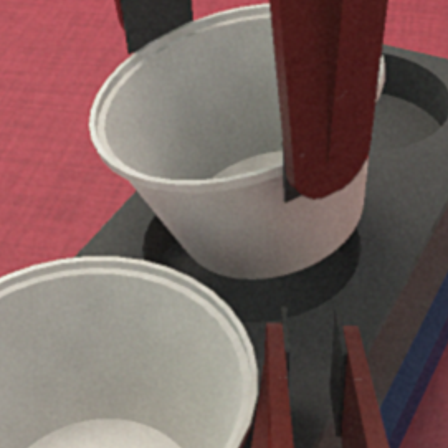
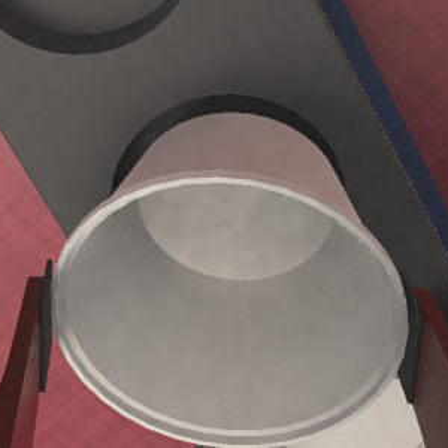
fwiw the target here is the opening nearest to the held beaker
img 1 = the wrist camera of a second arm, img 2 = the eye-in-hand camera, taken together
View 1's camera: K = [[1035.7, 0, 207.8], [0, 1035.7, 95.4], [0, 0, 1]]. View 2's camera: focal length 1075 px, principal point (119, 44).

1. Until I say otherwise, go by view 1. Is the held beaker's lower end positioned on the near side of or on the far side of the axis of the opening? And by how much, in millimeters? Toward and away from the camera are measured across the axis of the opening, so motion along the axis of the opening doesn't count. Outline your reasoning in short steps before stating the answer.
View 1: leading end at (270, 210), opening at (251, 242)
View 2: leading end at (235, 200), opening at (227, 204)
Let g be the gap along the axis, d the offset away from view 1's camera, and s the offset to the right in view 1
s ≈ 4.5 mm
In view 1 it looks 6.7 mm out along the axis: 0.75 g + 0.66 d - 0.01 s = 6.7
In view 2 it looks -0.7 mm out along the axis: 0.45 g - 0.59 d - 0.67 s = -0.7
Solving: g = 7.4 mm, d = 1.8 mm
=> 1.8 mm to the far side
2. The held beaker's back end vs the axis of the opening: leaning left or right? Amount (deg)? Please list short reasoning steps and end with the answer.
Leading end at (270, 210)
30 mm back along its center line: (238, 102)
If it were straight, that would be at (269, 97)
The difference has a component of 31.5 px left
At about 4.91 px/mm, that's 31.5 / 4.91 = 6.4 mm
Its back end leans asin(6.4 / 30) = 12° that way, so its leading end points right
=> 12° left
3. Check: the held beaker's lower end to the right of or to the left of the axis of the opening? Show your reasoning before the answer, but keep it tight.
Leading end at (270, 210), opening at (251, 242)
Gap along the axis ≈ 7.5 mm
Pushed straight in, it lands at (271, 236)
Its miss has a component of 20.1 px right
Scale that way ≈ 4.49 px/mm
Offset = 20.1 / 4.49 = 4.5 mm
=> Right
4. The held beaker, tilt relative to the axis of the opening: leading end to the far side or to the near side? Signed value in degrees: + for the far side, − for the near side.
1
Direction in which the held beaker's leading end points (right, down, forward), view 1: [0.25, 0.80, 0.55]
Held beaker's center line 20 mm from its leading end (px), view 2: (229, 266)
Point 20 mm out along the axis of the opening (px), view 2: (232, 252)
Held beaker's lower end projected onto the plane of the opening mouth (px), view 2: (233, 184)
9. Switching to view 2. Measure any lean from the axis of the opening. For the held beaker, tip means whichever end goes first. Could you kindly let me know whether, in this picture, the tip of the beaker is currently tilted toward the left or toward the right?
The tip is tilted toward the right.
